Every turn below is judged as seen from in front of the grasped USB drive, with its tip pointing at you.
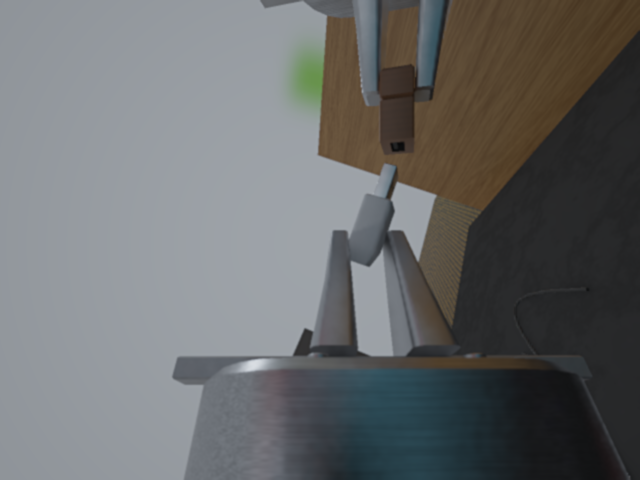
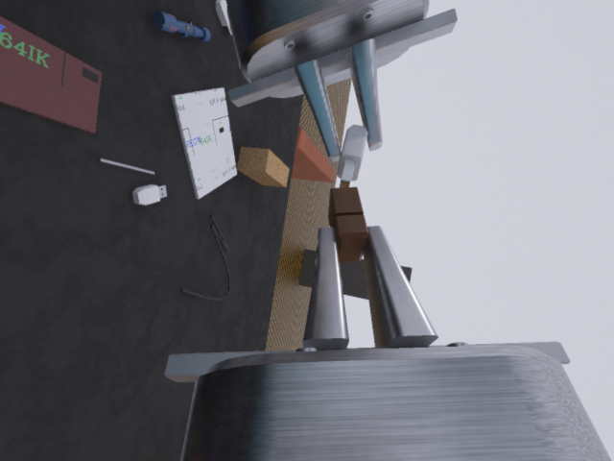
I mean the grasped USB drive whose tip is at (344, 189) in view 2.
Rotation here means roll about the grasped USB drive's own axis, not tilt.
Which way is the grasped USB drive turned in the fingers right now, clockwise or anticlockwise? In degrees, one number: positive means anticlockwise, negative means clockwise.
-18
